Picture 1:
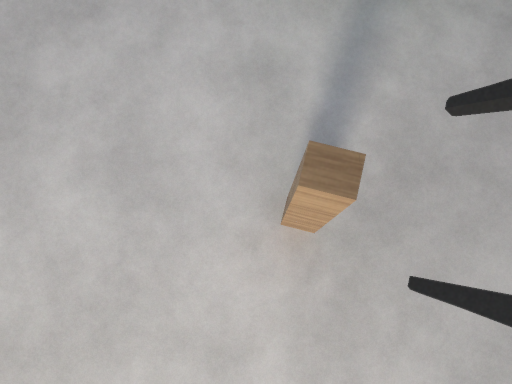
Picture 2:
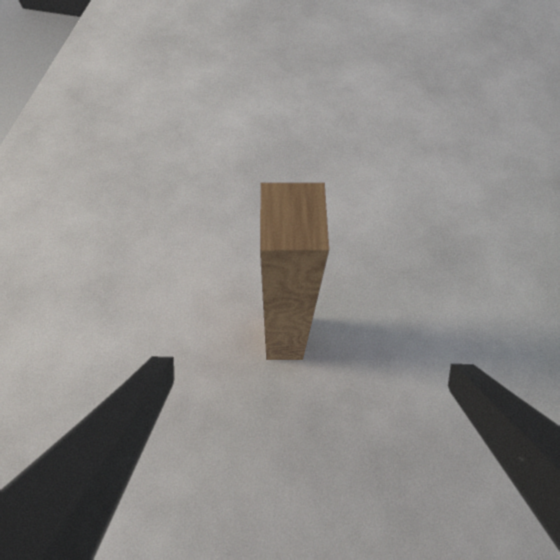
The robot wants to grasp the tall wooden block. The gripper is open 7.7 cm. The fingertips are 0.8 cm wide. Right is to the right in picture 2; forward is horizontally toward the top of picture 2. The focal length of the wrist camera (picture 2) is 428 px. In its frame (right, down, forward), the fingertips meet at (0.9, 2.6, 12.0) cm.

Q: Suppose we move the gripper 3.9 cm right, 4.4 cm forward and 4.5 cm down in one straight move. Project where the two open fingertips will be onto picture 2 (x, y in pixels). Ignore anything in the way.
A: (300, 290) and (482, 294)

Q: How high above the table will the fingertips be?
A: 6.8 cm

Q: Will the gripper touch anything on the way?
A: Yes
